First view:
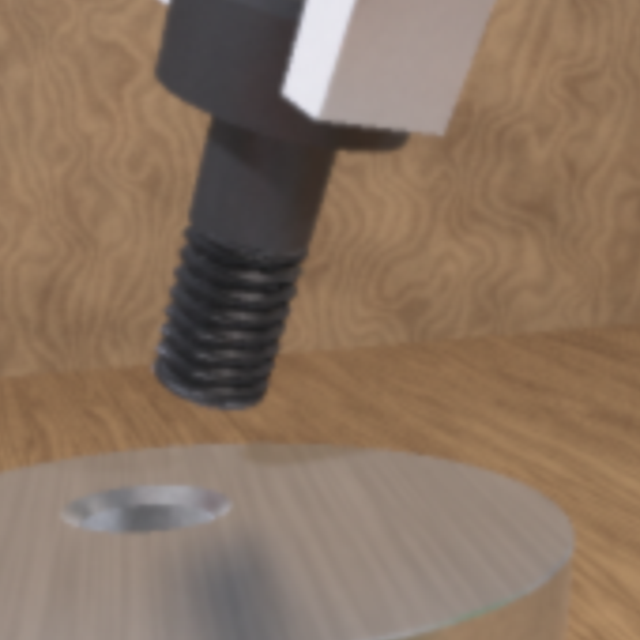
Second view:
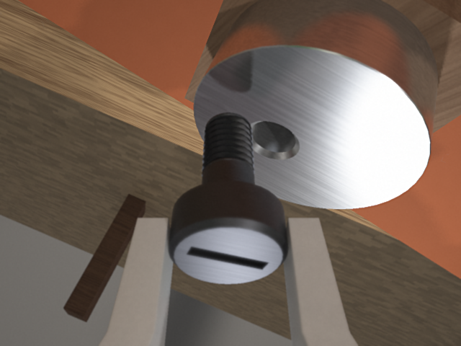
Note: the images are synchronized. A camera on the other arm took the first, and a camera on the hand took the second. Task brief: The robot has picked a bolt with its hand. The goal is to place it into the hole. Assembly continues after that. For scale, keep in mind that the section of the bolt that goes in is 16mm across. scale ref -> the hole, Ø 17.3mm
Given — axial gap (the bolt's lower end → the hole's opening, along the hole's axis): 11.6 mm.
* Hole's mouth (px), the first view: (146, 507)
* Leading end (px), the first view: (208, 383)
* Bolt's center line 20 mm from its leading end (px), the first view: (247, 235)
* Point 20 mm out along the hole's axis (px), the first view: (135, 342)
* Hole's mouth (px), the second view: (271, 141)
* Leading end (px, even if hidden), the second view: (228, 129)
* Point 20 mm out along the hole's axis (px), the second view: (255, 184)
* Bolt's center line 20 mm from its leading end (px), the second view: (228, 174)
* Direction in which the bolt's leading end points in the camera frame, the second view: [0.00, -0.74, 0.67]
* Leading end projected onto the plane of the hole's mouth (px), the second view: (239, 105)
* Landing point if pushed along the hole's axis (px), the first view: (212, 469)

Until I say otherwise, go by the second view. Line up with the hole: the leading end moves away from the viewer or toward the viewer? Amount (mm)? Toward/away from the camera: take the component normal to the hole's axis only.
11.8 mm away

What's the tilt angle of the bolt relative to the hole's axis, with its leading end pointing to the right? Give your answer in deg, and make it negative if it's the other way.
-17

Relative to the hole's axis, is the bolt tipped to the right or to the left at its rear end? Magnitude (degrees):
17° right

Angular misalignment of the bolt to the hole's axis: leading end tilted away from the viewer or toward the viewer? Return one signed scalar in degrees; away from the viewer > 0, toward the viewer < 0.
13

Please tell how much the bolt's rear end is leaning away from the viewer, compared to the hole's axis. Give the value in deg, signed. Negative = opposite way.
-13

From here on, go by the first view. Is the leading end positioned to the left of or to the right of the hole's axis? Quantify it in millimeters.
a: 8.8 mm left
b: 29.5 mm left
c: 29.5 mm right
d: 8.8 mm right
d

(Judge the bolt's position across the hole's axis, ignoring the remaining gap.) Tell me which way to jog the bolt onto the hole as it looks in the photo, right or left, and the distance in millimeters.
Left, 8.8 millimeters
